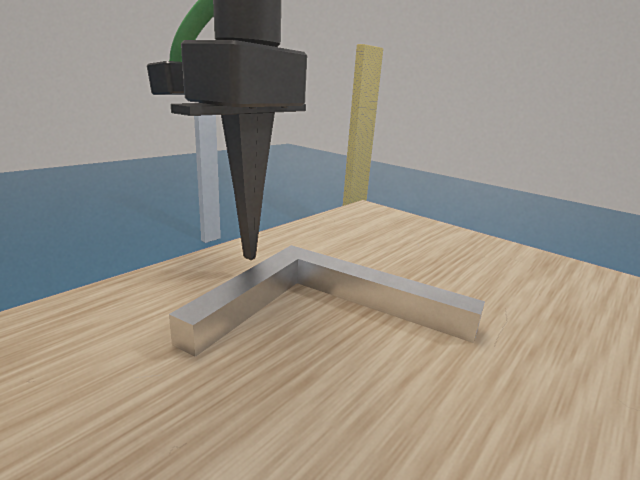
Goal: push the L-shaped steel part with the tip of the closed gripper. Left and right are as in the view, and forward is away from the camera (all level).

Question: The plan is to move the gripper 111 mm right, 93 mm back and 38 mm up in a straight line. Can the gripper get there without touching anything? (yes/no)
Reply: no
